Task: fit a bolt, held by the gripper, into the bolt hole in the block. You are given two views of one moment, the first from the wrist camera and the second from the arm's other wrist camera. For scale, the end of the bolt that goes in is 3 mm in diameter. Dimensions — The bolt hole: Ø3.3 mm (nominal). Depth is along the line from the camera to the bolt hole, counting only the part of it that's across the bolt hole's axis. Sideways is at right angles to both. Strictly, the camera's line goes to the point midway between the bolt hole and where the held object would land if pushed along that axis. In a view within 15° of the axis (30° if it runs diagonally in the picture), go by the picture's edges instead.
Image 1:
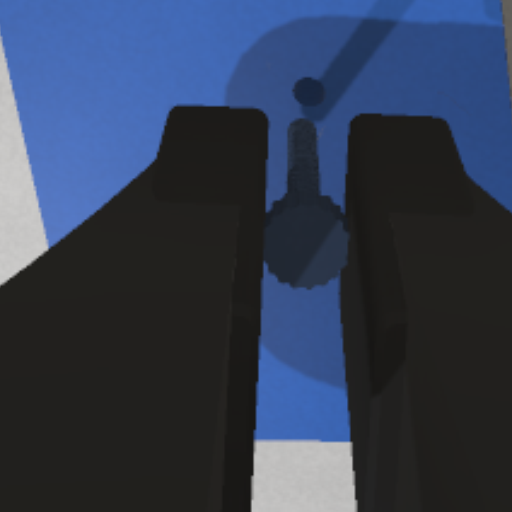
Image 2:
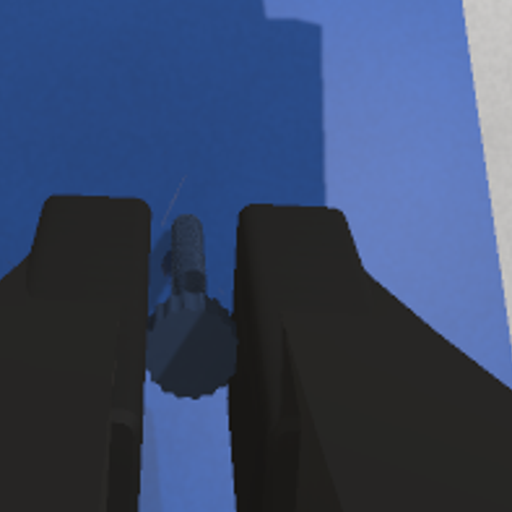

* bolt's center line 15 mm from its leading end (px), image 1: [304, 205]
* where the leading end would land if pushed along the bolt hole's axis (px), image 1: [303, 124]
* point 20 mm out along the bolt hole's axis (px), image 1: [278, 219]

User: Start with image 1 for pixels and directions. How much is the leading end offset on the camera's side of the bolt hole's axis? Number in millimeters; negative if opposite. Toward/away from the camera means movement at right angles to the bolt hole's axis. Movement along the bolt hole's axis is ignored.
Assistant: -3.7
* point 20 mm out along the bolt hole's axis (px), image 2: [219, 342]
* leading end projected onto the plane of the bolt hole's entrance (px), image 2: [184, 224]
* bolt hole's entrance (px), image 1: [309, 92]
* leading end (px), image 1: [301, 131]

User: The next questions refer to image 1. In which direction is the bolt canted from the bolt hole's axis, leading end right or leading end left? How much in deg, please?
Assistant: 6° left

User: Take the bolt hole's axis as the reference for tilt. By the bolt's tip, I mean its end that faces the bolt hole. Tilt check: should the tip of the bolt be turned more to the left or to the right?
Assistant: right
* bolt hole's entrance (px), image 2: [179, 264]

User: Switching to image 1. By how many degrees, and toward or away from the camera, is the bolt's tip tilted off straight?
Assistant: 11 degrees, away from the camera.
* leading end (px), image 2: [187, 228]
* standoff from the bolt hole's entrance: 1.3 mm

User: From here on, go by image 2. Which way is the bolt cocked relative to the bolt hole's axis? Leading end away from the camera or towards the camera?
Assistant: towards

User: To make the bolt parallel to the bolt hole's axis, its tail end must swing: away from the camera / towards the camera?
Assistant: towards

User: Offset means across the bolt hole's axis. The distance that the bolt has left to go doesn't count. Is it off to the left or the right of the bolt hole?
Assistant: right

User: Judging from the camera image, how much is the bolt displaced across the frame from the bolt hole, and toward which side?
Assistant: 2.3 mm toward the right

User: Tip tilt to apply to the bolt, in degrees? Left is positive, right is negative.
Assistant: +12°

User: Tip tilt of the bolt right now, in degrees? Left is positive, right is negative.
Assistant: -12°
